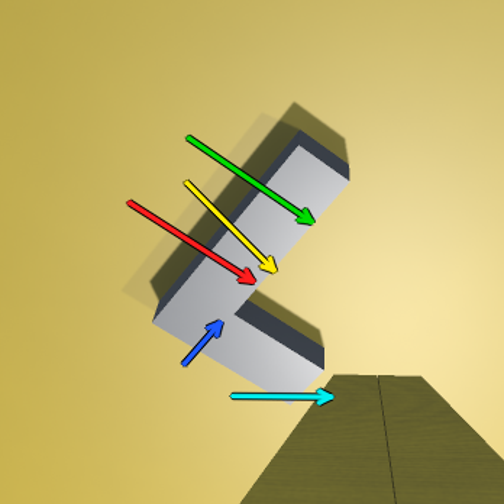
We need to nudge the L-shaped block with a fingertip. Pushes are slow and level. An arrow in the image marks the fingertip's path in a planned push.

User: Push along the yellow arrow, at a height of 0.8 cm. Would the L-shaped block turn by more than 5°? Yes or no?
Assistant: Yes
